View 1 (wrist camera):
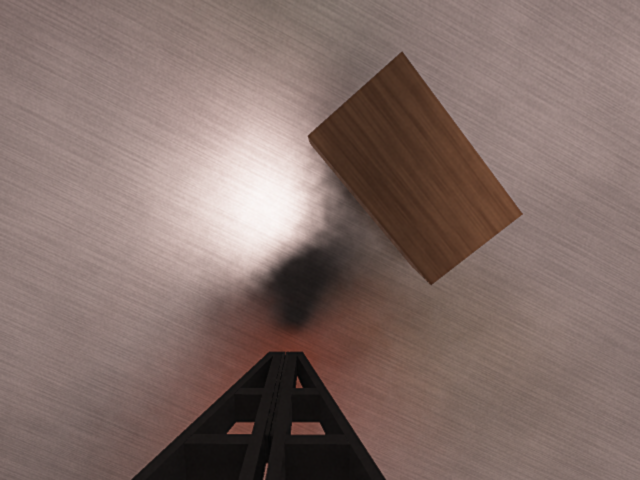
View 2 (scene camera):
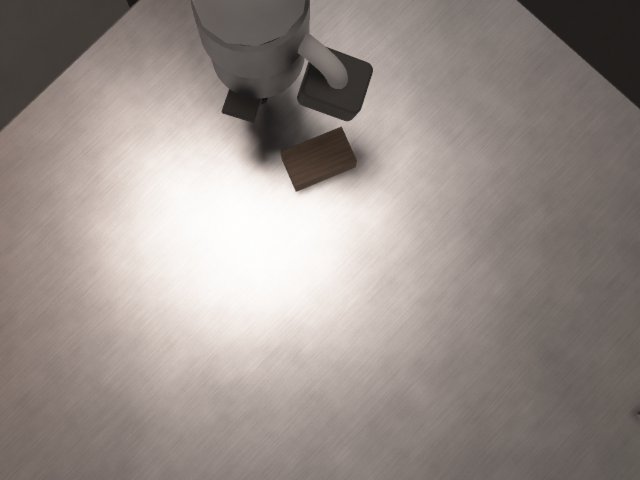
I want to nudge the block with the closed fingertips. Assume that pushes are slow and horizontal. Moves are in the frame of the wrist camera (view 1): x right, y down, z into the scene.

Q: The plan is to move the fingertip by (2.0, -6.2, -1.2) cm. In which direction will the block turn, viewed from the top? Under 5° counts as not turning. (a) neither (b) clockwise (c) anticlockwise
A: b

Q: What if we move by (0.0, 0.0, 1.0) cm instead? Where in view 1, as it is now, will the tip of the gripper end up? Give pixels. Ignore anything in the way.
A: (289, 350)
